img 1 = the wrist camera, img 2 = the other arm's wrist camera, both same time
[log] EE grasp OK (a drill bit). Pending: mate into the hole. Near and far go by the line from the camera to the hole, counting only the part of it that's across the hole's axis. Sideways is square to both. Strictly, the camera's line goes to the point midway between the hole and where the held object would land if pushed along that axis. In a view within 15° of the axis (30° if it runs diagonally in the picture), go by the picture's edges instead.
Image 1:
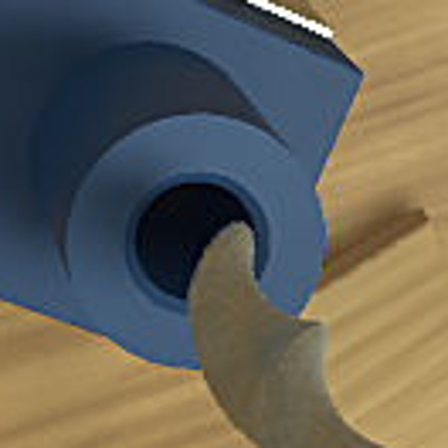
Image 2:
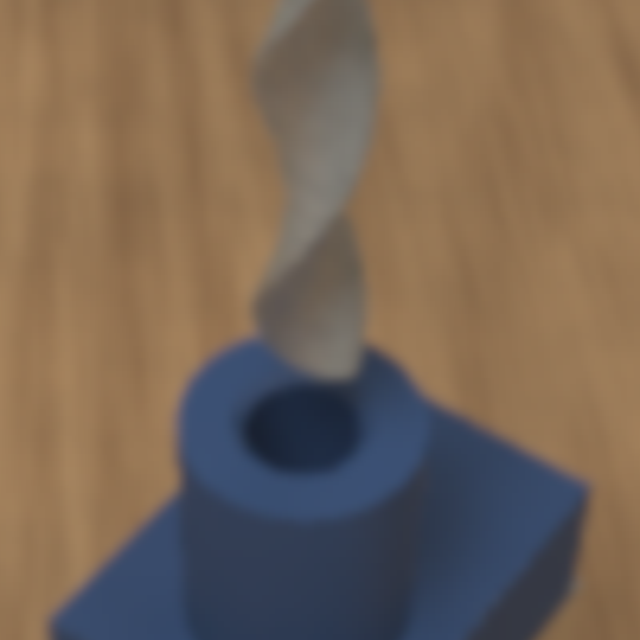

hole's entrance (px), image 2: [302, 420]

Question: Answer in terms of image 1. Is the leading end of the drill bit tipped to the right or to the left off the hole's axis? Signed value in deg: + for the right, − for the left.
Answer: 0
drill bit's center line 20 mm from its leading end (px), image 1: [260, 345]
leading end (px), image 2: [307, 349]
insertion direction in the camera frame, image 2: [0.00, 0.75, 0.67]
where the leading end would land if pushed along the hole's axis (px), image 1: [199, 242]
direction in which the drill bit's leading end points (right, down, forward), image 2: [0.00, 0.75, 0.67]
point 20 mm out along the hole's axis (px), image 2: [306, 295]
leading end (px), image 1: [220, 277]
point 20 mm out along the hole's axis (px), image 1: [234, 306]
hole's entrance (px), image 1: [198, 245]
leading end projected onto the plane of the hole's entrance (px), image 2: [305, 422]
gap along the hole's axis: 12.0 mm
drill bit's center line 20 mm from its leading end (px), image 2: [311, 214]
